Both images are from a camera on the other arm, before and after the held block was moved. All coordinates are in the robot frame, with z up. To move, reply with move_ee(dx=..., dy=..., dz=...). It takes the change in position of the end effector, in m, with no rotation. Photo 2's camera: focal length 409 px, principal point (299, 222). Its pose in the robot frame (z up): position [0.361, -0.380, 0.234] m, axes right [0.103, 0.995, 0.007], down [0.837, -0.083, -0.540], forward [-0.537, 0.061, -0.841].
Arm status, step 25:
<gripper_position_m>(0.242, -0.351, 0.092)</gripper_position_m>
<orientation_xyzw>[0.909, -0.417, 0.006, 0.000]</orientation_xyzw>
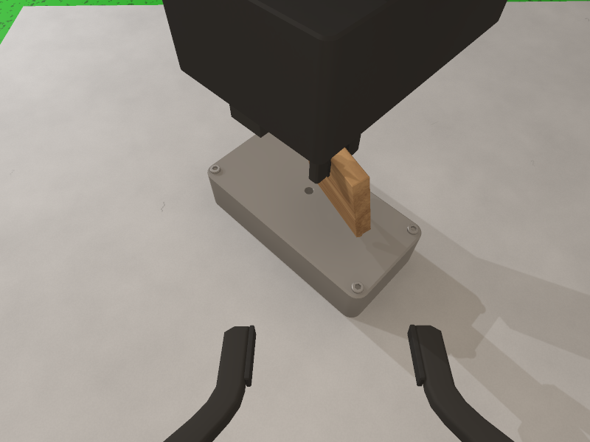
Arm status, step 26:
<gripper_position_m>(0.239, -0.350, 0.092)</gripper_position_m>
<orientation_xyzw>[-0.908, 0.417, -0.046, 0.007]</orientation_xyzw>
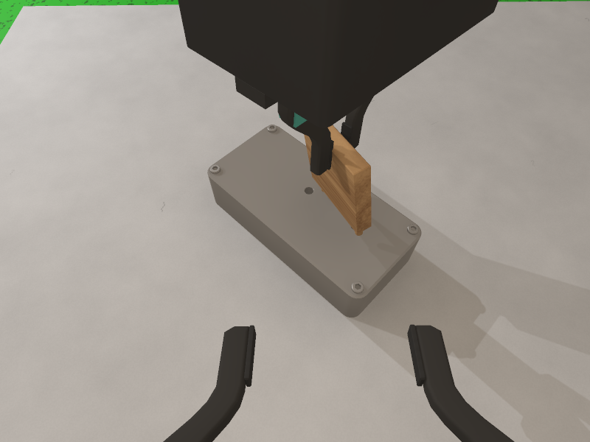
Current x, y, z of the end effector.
(0.239, -0.350, 0.092)
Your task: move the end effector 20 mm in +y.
move_ee(dx=0.000, dy=0.020, dz=0.000)
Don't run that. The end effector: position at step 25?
(0.242, -0.351, 0.092)
